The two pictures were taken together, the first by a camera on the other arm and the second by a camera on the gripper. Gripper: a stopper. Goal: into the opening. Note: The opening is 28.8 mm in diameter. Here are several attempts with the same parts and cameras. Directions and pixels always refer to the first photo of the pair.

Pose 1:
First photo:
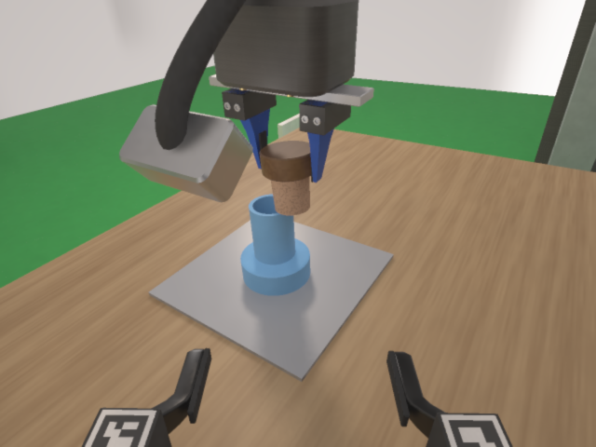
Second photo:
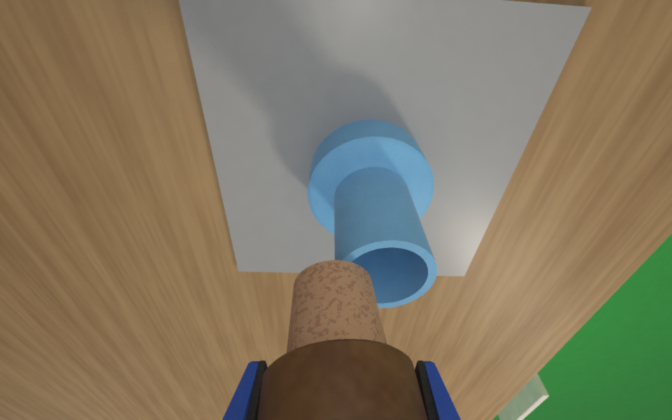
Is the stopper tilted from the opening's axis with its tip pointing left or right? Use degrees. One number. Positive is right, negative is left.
+2
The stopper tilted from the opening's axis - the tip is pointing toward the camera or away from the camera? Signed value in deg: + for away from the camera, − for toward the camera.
-3
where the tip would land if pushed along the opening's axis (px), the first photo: (292, 208)

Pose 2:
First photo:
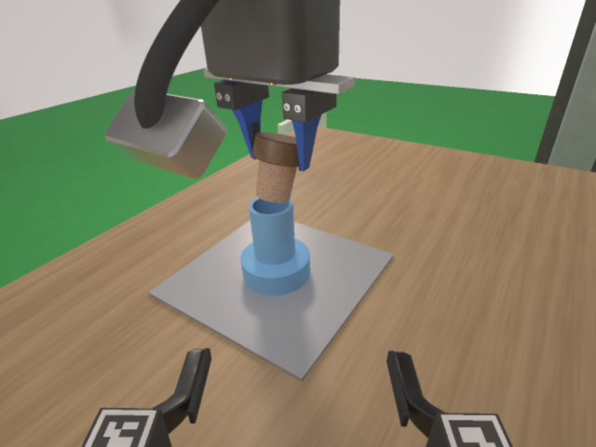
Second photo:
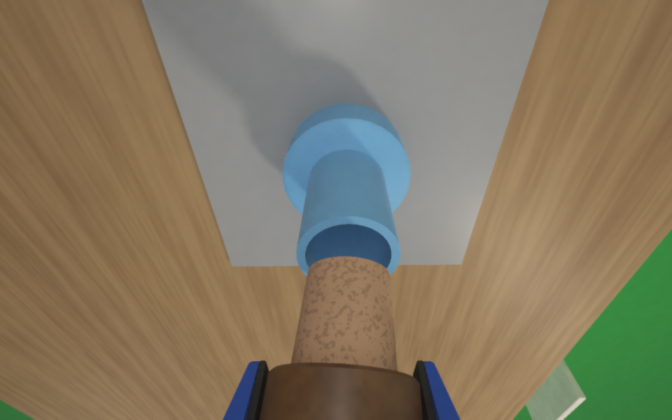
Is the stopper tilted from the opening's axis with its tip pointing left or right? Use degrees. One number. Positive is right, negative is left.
-14
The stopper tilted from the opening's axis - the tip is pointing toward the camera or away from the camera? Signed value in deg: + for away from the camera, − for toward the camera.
-11
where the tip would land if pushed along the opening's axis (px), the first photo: (273, 202)

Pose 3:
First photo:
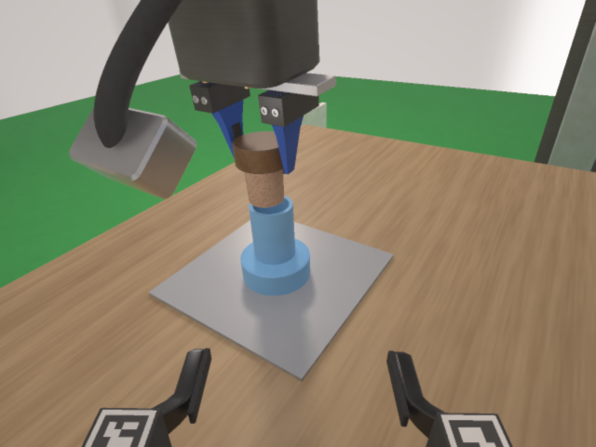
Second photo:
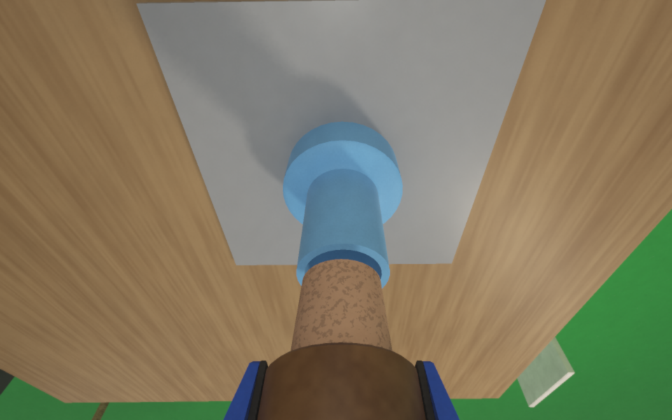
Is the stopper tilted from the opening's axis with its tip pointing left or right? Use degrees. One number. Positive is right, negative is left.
0
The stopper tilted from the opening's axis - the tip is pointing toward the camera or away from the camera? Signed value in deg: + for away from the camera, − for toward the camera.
0
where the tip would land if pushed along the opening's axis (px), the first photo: (267, 207)
